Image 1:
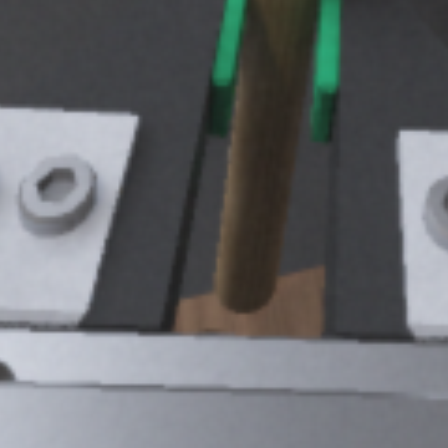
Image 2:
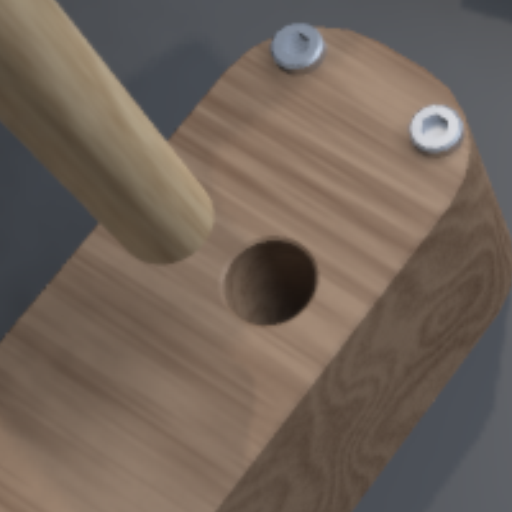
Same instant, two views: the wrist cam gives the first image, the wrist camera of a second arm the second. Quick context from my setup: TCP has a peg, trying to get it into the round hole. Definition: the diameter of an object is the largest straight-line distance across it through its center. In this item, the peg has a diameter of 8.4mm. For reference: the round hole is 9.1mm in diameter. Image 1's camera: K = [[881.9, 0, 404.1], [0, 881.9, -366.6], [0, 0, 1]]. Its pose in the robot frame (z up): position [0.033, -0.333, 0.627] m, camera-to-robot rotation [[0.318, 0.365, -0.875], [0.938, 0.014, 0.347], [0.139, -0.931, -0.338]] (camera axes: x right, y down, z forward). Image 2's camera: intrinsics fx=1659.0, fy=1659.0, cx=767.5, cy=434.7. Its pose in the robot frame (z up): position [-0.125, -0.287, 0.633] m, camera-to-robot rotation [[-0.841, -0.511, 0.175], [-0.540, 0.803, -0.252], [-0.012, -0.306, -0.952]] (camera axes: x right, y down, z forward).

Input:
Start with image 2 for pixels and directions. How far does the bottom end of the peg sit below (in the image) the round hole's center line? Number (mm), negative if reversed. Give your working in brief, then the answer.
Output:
Bottom at (165, 219), round hole at (268, 281)
Gap along the axis ≈ 18.7 mm
Pushed straight in, it lands at (233, 301)
Its miss has a component of 20.4 px down in the image
Scale that way ≈ 9.47 px/mm
Offset = 20.4 / 9.47 = 2.2 mm
Answer: 2.2
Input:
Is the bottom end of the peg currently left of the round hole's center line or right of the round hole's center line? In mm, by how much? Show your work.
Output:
Bottom at (165, 219), round hole at (268, 281)
Gap along the axis ≈ 18.7 mm
Pushed straight in, it lands at (233, 301)
Its miss has a component of 33.0 px left
Scale that way ≈ 10.15 px/mm
Offset = 33.0 / 10.15 = 3.3 mm
Answer: left, 3.3 mm
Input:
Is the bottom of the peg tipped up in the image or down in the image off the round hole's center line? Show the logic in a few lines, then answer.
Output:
Bottom at (165, 219)
20 mm back along its center line: (73, 114)
If it were straight, that would be at (71, 106)
The difference has a component of 8.2 px down in the image
At about 11.9 px/mm, that's 8.2 / 11.9 = 0.7 mm
Its back end leans asin(0.7 / 20) = 2° that way, so its bottom points up in the image
Answer: up
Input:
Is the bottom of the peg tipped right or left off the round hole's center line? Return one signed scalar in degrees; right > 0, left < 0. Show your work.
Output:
Bottom at (165, 219)
20 mm back along its center line: (73, 114)
If it were straight, that would be at (71, 106)
The difference has a component of 3.2 px right
At about 13.14 px/mm, that's 3.2 / 13.14 = 0.2 mm
Its back end leans asin(0.2 / 20) = 1° that way, so its bottom points left
Answer: -1
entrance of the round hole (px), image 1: (208, 365)
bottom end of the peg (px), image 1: (246, 281)
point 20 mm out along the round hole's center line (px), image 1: (218, 269)
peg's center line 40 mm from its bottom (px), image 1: (277, 45)
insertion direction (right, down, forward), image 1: [-0.14, 0.93, 0.34]
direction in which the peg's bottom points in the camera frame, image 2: [0.00, 0.27, 0.96]
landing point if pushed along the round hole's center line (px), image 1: (235, 370)
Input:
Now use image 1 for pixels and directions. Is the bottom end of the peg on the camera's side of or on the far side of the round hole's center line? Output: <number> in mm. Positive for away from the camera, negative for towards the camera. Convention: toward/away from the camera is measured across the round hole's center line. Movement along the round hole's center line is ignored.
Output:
-0.6
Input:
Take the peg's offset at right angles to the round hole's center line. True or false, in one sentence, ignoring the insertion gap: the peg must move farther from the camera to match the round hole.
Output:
True, it must move farther from the camera.
